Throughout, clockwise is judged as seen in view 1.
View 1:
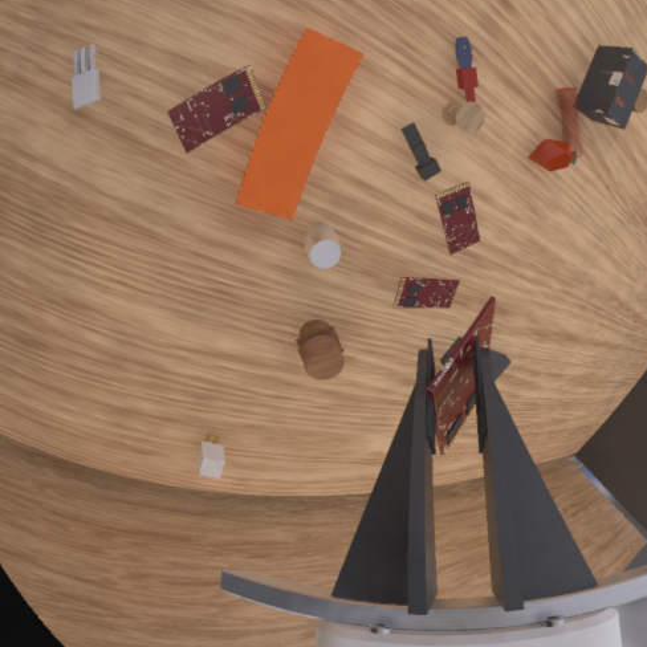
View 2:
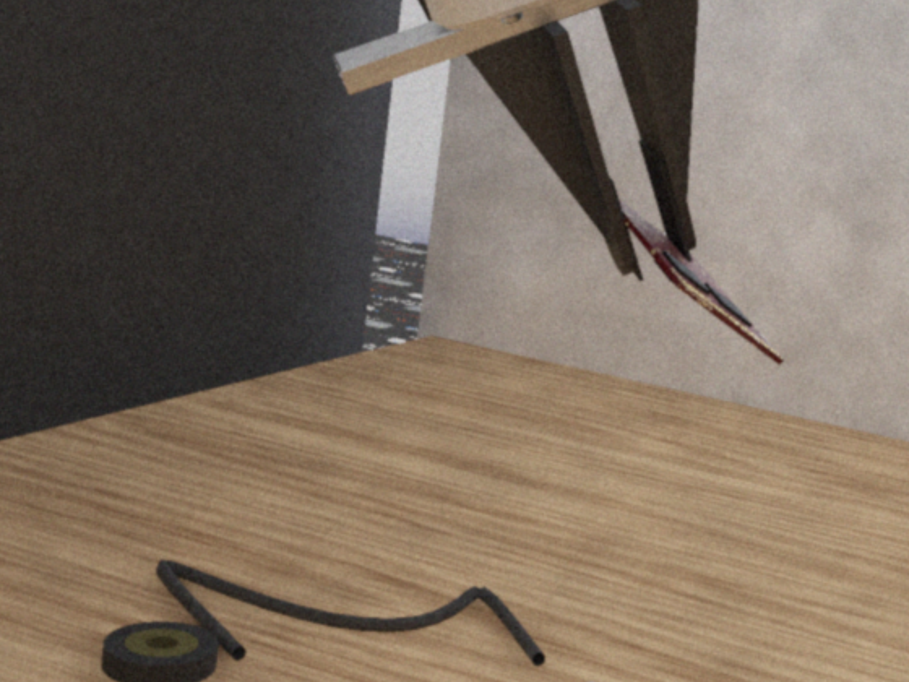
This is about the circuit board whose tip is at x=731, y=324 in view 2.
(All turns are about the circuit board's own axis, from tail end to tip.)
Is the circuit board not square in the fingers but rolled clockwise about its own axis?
yes
